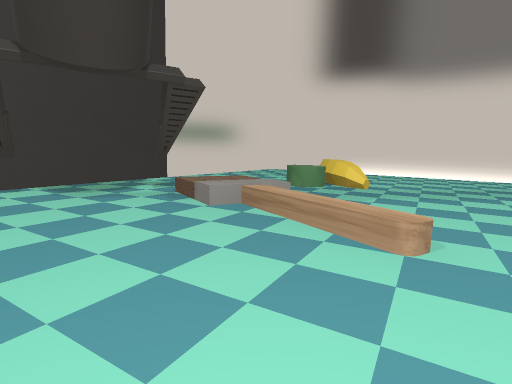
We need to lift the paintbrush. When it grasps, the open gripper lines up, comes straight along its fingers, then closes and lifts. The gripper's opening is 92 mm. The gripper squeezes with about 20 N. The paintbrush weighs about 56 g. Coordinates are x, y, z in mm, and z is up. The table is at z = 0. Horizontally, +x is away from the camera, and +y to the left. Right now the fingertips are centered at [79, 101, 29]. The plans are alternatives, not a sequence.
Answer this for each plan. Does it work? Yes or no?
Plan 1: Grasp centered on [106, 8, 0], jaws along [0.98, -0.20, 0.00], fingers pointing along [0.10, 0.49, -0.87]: No
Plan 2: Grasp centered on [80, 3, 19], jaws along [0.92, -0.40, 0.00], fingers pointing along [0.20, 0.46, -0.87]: No
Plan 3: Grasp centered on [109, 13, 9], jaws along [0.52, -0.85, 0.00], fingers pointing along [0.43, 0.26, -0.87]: Yes
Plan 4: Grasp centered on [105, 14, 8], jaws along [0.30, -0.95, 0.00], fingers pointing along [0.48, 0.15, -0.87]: Yes
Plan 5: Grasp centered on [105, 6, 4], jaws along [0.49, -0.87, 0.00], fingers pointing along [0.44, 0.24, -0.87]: Yes
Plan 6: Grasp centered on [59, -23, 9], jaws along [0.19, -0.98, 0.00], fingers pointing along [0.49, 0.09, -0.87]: Yes
